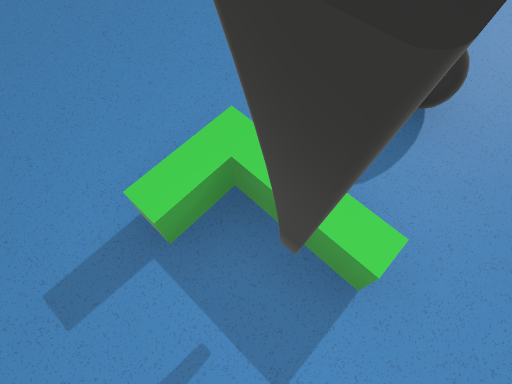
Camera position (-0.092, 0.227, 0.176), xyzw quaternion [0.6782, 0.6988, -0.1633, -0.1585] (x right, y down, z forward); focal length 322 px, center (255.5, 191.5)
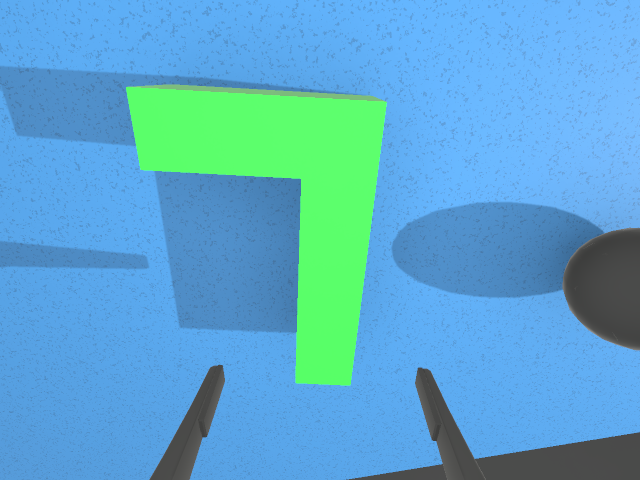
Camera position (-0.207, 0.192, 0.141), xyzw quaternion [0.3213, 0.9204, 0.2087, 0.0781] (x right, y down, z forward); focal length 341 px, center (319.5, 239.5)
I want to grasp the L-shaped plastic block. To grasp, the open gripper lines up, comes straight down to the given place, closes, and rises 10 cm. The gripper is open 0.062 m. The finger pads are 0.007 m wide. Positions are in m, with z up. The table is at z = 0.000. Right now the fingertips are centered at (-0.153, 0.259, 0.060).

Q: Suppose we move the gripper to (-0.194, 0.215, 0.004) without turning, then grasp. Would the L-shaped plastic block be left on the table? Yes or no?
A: Yes
